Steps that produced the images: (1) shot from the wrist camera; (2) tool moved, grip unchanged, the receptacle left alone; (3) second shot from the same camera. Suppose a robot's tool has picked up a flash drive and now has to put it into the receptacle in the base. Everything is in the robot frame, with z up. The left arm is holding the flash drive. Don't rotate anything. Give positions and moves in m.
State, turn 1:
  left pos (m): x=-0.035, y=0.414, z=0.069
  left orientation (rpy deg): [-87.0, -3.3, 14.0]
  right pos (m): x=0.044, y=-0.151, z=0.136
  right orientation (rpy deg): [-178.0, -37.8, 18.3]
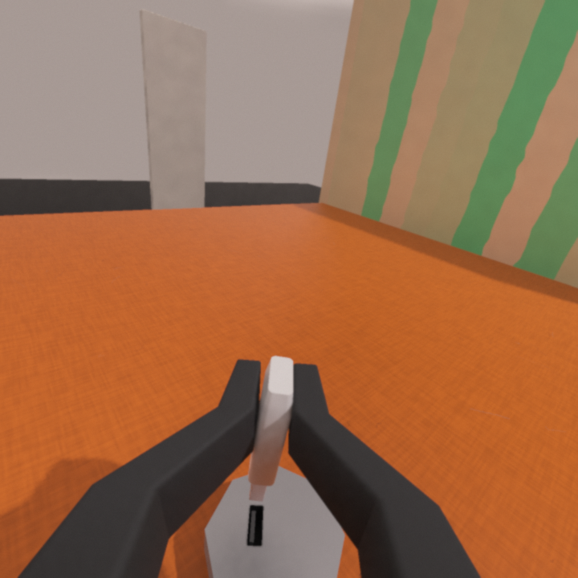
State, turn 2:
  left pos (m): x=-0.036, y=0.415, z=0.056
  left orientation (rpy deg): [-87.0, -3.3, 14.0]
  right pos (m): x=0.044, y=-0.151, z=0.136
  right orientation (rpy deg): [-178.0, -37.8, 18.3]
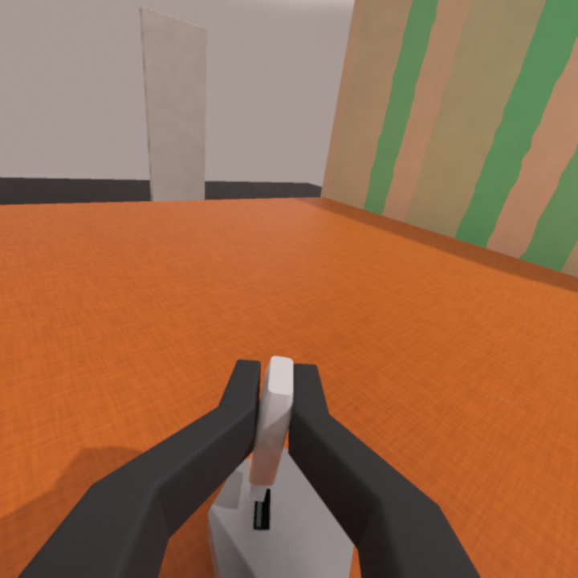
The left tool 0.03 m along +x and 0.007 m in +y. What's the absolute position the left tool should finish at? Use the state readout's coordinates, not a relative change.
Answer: x=-0.006, y=0.422, z=0.056
